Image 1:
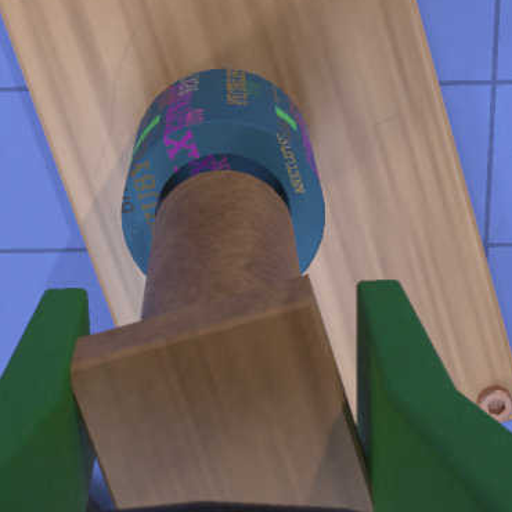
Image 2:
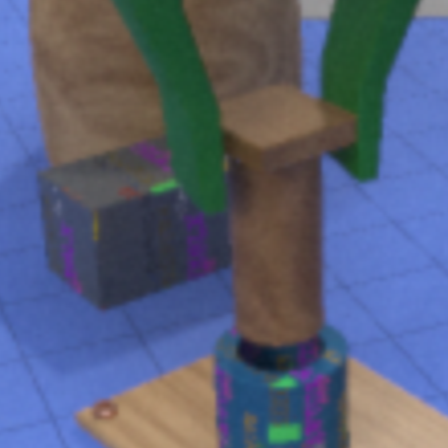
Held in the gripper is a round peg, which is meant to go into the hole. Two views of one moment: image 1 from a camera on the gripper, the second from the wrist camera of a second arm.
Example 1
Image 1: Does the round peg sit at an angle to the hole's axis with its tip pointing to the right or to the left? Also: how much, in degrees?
0.0°

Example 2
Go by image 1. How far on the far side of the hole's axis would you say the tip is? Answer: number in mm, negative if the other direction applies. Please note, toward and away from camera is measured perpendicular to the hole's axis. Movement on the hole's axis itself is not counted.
-0.1
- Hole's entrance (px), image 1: [223, 217]
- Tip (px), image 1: [223, 236]
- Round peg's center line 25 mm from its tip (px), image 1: [223, 321]
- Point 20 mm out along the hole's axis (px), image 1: [223, 278]
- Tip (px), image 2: [279, 321]
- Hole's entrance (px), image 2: [280, 347]
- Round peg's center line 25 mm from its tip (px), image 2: [276, 222]
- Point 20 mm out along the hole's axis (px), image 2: [278, 270]
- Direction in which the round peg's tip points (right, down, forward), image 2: [-0.01, 0.91, 0.42]
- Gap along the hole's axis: 6.8 mm
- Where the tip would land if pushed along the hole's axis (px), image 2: [280, 347]
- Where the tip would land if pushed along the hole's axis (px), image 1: [223, 217]
